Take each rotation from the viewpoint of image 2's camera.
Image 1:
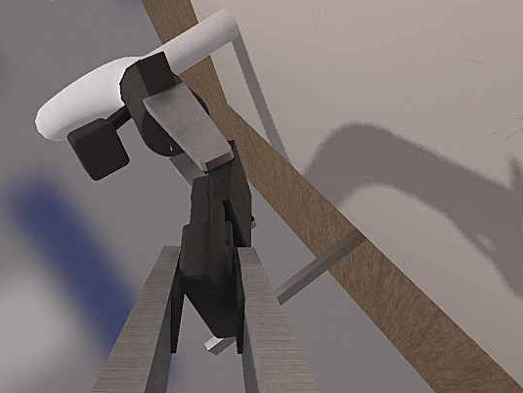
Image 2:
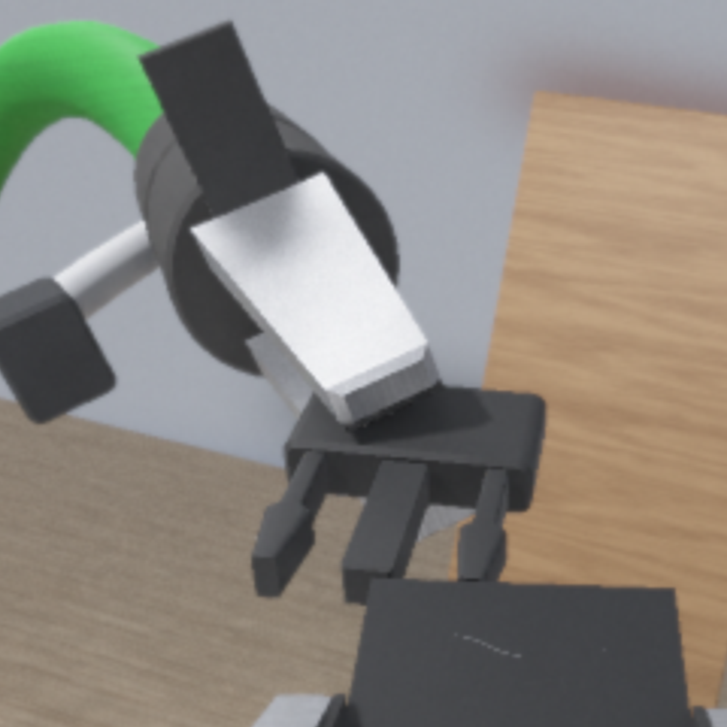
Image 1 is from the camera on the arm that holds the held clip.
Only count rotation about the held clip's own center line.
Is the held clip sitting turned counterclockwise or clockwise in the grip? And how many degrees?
18.9° clockwise
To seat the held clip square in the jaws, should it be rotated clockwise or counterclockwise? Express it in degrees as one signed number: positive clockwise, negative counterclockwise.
-18.9
